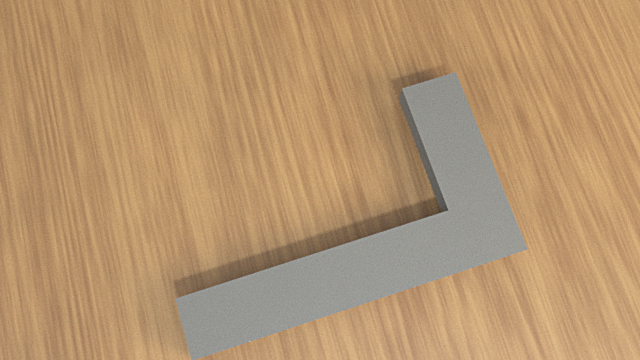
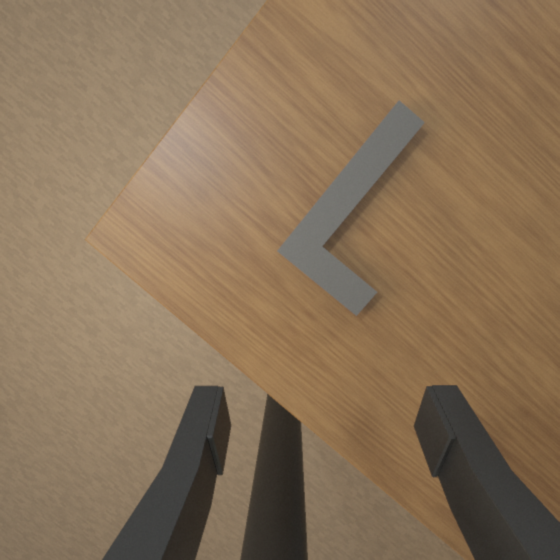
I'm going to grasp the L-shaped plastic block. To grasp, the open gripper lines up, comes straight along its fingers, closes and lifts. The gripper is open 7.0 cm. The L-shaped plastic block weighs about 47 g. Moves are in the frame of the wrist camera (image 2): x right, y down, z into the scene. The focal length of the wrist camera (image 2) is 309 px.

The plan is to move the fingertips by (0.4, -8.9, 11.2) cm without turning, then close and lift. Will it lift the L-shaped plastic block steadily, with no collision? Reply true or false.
false

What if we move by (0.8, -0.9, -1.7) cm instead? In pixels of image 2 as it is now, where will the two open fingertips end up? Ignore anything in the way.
(243, 400) and (468, 399)

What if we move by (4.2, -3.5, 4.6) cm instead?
(322, 303) and (459, 301)

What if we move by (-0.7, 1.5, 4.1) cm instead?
(227, 402) and (367, 402)

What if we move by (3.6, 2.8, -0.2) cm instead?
(324, 484) and (520, 486)

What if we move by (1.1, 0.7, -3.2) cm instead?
(248, 483) and (517, 486)

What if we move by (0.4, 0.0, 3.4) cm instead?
(247, 377) and (394, 376)

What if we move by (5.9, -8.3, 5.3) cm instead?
(351, 214) and (484, 210)
